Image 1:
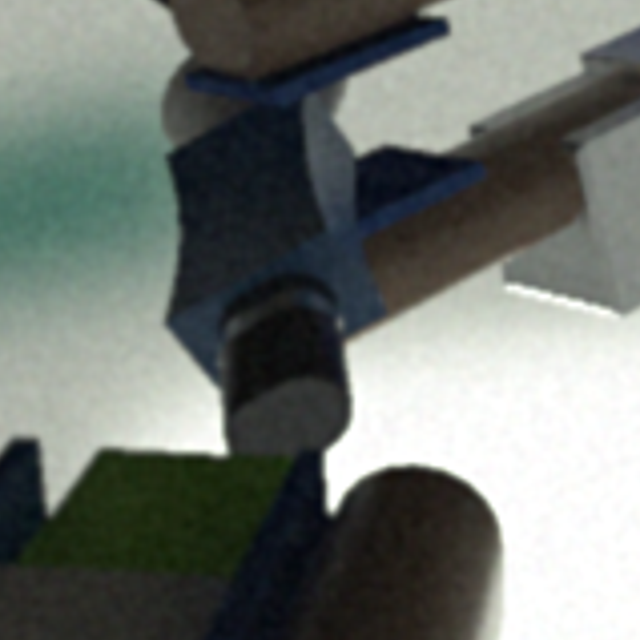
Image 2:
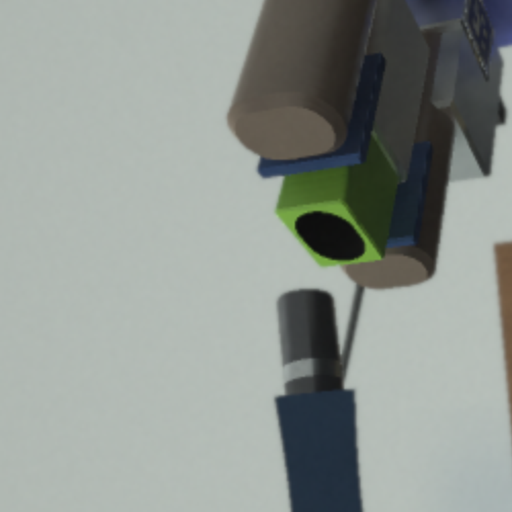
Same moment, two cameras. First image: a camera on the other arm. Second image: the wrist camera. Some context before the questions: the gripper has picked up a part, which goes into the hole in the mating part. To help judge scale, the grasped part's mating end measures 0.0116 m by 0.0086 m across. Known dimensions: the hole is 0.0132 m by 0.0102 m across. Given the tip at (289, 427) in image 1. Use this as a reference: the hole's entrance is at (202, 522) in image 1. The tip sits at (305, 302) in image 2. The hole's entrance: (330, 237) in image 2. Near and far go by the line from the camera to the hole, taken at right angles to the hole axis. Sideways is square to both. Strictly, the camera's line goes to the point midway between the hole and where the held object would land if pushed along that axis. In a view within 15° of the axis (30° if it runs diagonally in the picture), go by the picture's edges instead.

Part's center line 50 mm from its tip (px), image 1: (261, 158)
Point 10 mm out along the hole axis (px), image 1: (238, 457)
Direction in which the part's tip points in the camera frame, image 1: [0.23, 0.44, -0.87]
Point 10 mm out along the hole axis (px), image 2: (319, 286)
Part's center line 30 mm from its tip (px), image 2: (325, 492)
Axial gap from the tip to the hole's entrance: 15.0 mm
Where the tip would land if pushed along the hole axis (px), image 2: (323, 225)
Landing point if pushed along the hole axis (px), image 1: (240, 522)
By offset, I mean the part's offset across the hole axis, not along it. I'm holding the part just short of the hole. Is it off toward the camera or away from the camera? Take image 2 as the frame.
It's off toward the camera.
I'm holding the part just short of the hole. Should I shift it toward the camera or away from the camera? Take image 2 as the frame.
I should shift it away from the camera.
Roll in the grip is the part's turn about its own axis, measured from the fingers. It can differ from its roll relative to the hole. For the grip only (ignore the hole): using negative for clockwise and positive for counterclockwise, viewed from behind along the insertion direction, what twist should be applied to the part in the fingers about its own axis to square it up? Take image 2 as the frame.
18°
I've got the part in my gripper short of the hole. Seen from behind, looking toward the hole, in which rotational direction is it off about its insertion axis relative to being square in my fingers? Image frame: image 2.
Clockwise
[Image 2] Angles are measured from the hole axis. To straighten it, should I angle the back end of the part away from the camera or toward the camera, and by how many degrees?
Toward the camera, 9 degrees
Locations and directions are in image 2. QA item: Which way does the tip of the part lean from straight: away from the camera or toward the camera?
The tip leans 9° toward the camera.
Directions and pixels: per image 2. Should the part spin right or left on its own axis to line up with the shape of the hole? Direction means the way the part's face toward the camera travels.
Left
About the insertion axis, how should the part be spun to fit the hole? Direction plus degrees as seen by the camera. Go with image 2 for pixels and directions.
CCW 28°
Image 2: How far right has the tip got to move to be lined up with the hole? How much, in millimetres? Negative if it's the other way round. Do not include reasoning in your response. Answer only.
+1.6
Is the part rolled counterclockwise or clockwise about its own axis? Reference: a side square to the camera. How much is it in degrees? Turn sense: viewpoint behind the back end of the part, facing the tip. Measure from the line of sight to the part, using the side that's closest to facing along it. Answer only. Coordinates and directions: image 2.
0°
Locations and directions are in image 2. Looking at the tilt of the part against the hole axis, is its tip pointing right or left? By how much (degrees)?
Left, 17°
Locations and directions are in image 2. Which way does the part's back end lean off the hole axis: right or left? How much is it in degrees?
Right, 17°
